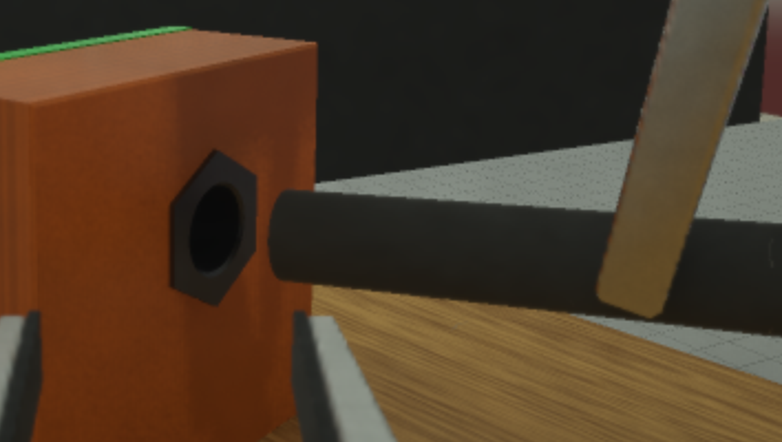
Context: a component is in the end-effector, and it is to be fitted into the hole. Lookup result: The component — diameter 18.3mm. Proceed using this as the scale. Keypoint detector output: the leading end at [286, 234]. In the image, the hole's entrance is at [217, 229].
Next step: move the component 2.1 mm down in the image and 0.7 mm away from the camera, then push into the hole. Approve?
Not yet. Swing the component's back end 7 degrees down in the image and 8 degrees towards the camera, pivoting on its leading end. Then make that move, and slide it straight in.
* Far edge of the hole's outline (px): [240, 234]
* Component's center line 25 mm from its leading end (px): [407, 245]
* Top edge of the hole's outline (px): [227, 186]
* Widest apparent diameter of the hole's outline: 89 px
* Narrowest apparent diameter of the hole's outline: 49 px
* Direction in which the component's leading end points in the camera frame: [-0.88, 0.00, 0.48]
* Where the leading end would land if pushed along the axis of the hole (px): [218, 219]
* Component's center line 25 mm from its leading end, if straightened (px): [399, 260]
